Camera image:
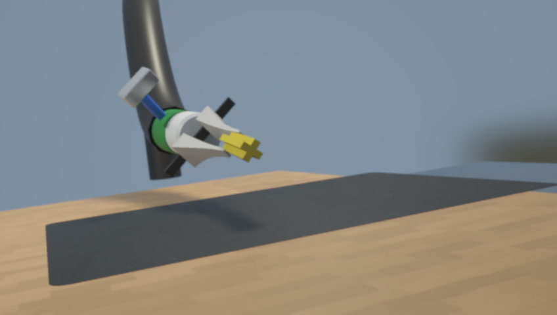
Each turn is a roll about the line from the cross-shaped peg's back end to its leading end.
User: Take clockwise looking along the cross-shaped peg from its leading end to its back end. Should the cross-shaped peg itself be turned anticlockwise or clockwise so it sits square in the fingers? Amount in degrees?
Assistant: 10 deg clockwise

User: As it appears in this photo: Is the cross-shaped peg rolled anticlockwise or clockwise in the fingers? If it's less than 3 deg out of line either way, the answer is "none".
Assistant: anticlockwise
